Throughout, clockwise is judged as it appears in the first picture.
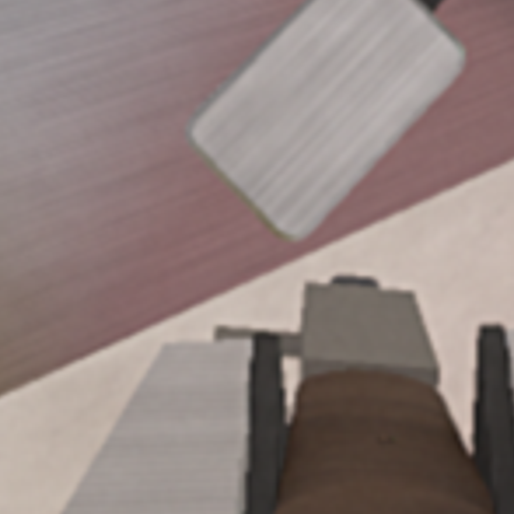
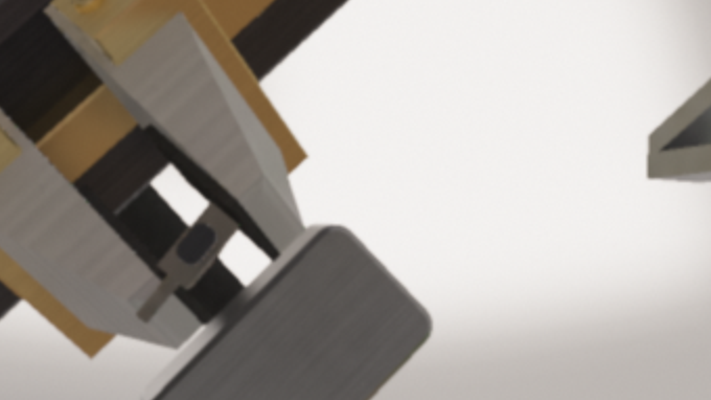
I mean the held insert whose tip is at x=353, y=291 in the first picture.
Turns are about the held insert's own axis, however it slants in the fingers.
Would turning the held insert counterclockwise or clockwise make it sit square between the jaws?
counterclockwise

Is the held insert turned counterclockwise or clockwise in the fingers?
clockwise
